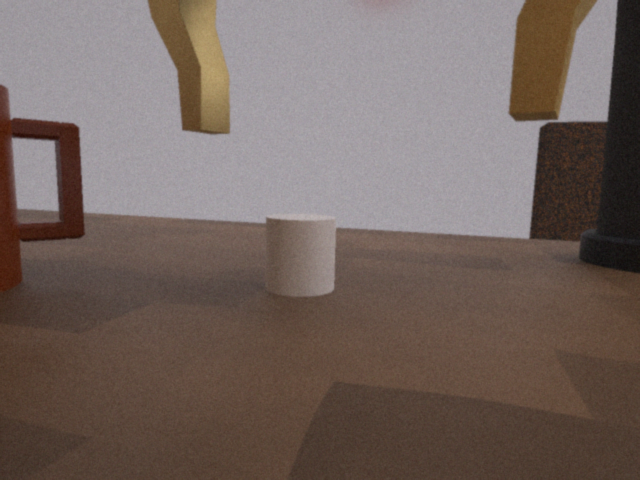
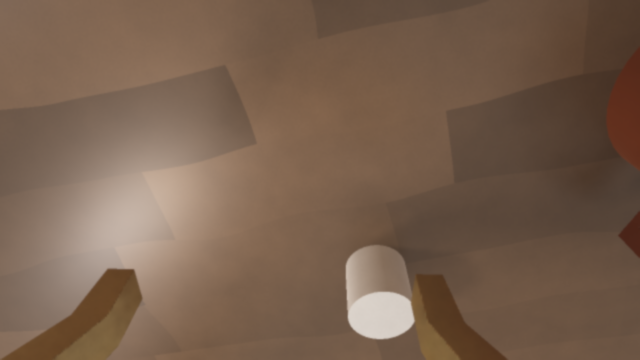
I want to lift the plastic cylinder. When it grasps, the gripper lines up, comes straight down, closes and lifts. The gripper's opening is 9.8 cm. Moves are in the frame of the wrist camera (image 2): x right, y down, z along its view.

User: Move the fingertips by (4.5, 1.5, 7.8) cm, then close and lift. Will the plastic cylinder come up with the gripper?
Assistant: Yes.

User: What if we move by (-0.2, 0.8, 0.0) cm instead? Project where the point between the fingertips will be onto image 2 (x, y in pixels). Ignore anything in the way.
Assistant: (268, 310)

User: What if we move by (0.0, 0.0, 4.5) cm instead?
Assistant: (285, 262)
